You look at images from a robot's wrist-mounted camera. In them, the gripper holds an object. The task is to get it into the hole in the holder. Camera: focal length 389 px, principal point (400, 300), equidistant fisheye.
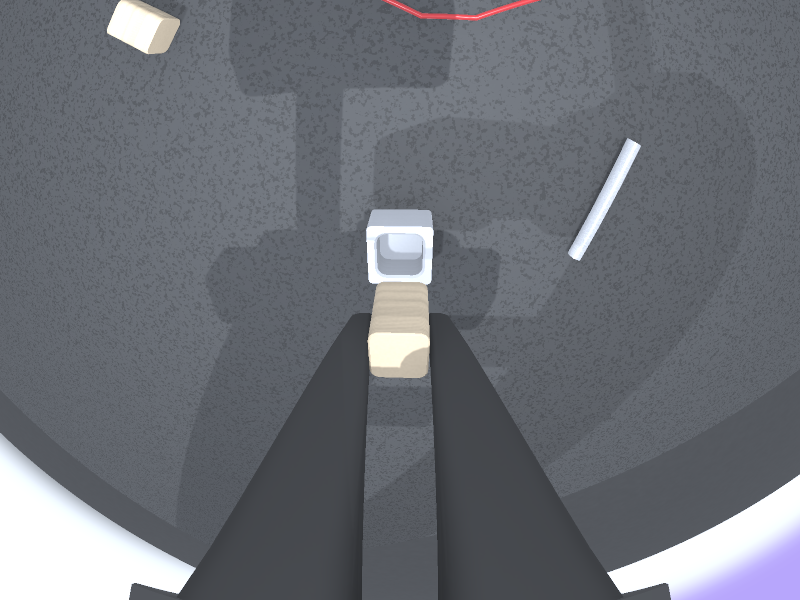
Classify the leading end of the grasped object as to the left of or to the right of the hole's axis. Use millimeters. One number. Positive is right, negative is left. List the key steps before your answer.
Tip at (401, 302), hole at (399, 256)
Gap along the axis ≈ 30.0 mm
Pushed straight in, it lands at (404, 255)
Its miss has a component of 4.7 px right
Scale that way ≈ 2.78 px/mm
Offset = 4.7 / 2.78 = 1.7 mm
Answer: 1.7

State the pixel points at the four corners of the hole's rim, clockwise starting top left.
(376, 235), (423, 235), (422, 276), (377, 275)

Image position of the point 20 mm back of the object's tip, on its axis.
(399, 347)

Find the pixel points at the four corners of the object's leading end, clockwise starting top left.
(377, 281), (426, 282), (424, 321), (379, 320)

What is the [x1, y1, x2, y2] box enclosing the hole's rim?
[376, 235, 423, 276]

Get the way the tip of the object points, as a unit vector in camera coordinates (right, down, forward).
[0.04, -0.56, 0.83]

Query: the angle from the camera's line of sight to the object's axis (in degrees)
34 degrees

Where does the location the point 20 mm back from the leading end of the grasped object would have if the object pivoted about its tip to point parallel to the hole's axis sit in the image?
(399, 347)
